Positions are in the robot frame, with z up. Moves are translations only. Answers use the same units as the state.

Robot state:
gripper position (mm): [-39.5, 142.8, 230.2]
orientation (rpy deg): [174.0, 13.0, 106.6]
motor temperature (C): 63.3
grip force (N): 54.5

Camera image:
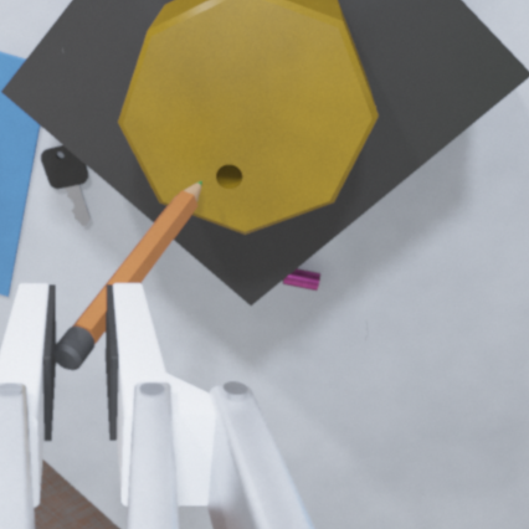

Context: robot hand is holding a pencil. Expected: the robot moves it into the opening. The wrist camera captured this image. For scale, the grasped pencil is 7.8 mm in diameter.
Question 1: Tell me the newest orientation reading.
[174.0, 13.0, 106.6]

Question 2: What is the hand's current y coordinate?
142.8 mm

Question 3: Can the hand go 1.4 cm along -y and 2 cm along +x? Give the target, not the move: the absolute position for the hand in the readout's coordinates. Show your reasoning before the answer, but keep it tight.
Now at [-39.5, 142.8, 230.2]
Move by [20.0, -14.0, 0.0]
x: -39.5 + 20.0 = -19.5
y: 142.8 - 14.0 = 128.8
z: 230.2 + 0.0 = 230.2
Answer: [-19.5, 128.8, 230.2]
